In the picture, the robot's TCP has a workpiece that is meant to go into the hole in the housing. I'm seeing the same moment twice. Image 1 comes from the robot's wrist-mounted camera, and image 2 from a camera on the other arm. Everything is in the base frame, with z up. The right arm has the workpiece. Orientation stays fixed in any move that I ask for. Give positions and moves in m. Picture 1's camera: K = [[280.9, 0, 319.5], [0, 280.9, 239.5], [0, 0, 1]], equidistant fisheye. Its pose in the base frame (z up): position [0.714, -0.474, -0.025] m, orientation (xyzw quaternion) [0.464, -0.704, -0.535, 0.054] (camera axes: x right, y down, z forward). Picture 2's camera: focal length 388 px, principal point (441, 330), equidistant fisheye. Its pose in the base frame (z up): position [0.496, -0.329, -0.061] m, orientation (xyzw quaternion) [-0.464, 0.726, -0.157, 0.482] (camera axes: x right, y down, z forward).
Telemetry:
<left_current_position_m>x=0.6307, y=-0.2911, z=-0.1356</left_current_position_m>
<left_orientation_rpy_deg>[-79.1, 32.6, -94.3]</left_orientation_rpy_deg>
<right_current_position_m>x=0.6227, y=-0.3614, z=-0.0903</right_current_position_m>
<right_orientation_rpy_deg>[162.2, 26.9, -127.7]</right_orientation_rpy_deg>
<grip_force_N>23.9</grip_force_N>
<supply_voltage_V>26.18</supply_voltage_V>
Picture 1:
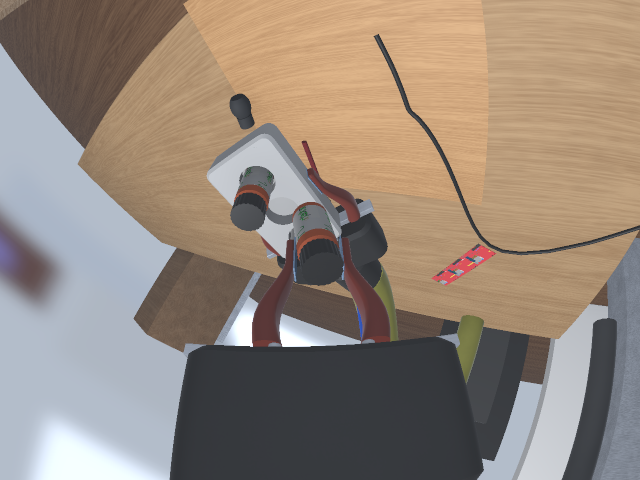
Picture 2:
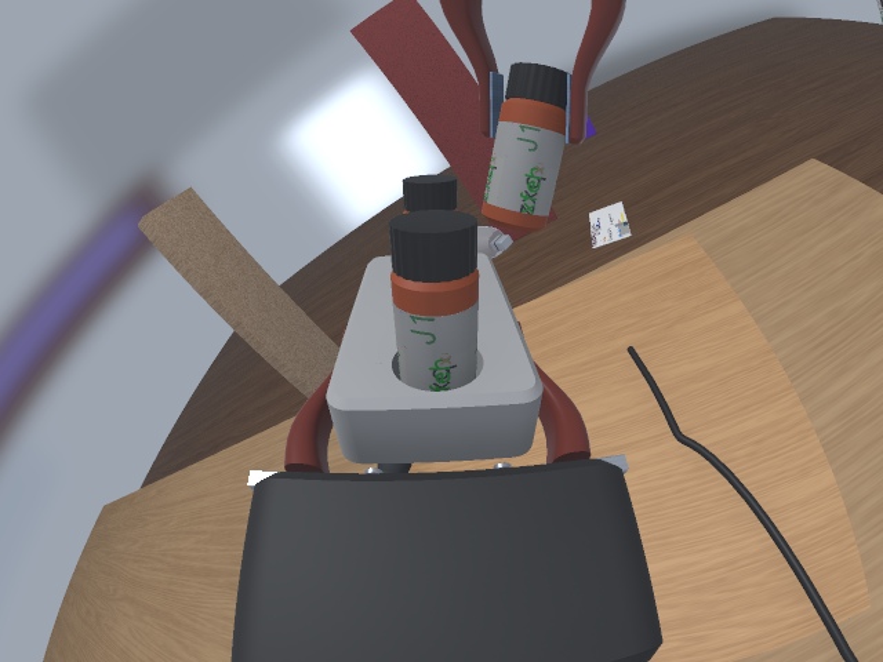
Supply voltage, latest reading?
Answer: 26.18 V

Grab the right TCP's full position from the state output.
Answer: x=0.6227, y=-0.3614, z=-0.0903

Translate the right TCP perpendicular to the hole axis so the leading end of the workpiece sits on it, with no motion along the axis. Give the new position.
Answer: x=0.6198, y=-0.3377, z=-0.0751

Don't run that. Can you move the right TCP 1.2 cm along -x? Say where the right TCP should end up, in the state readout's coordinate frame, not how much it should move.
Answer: x=0.6107, y=-0.3614, z=-0.0903
